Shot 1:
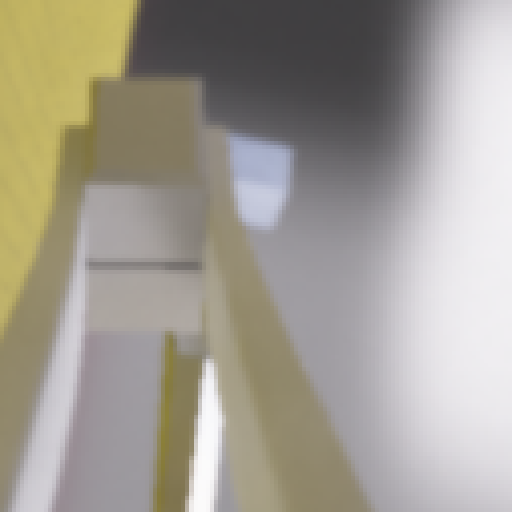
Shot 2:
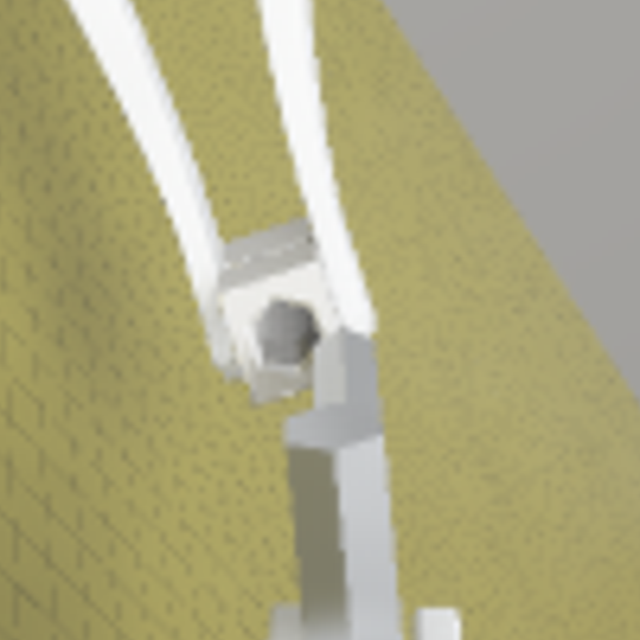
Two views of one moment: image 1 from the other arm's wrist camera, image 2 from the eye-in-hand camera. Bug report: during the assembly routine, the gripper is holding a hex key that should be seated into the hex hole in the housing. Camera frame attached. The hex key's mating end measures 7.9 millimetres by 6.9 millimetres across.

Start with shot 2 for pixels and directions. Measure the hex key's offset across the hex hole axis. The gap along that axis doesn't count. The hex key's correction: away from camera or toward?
Away from the camera.

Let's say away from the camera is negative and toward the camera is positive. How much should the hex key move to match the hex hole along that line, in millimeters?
-0.8 mm

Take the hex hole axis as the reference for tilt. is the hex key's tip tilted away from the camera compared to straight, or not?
no

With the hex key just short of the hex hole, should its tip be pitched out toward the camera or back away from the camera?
Back away from the camera

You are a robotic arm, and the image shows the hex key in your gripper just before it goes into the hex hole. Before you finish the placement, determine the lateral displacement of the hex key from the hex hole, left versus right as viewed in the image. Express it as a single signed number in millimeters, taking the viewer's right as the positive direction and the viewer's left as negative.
+6.8 mm

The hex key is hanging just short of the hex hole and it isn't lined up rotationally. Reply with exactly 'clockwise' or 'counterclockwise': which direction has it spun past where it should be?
clockwise

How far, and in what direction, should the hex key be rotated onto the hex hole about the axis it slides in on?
13.3 degrees counterclockwise

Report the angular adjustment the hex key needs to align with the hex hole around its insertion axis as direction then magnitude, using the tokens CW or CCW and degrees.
CCW 13.3
